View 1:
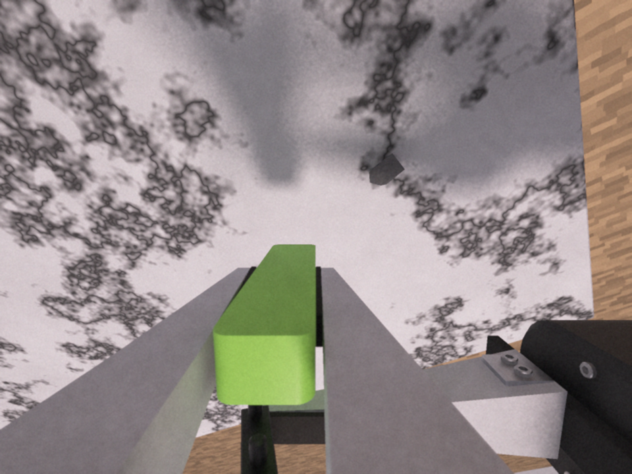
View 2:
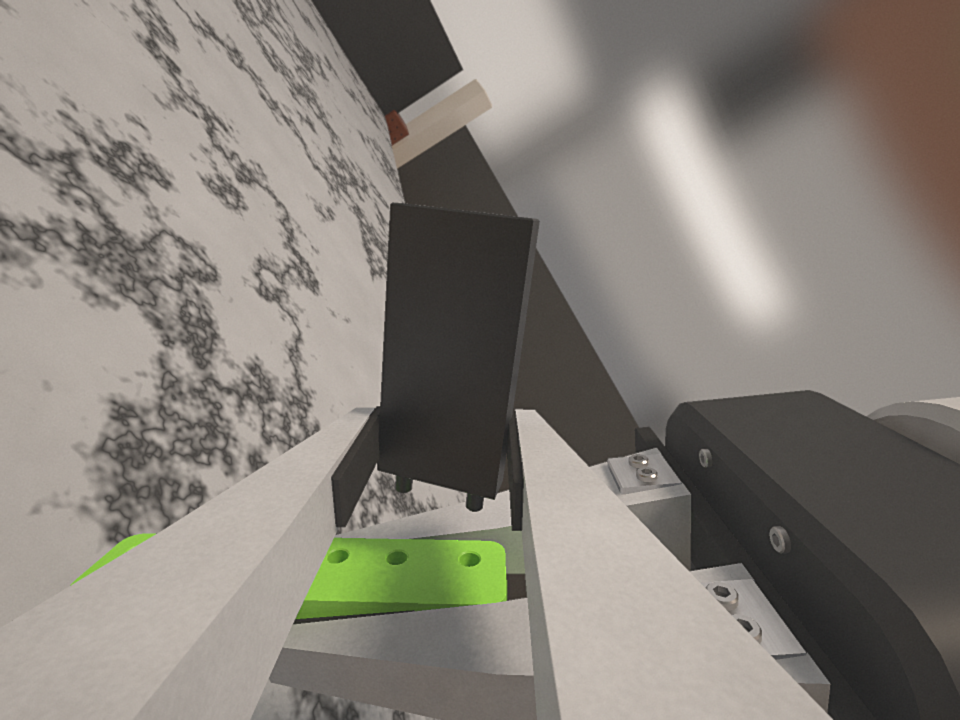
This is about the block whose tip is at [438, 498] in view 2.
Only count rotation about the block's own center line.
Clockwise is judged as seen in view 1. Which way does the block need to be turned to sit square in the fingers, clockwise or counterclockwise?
clockwise
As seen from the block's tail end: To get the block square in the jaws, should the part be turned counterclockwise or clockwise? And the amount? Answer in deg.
13° counterclockwise
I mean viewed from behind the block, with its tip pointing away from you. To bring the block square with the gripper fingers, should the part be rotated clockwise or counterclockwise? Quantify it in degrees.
13° counterclockwise
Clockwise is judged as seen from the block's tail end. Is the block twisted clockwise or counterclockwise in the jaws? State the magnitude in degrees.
13° clockwise
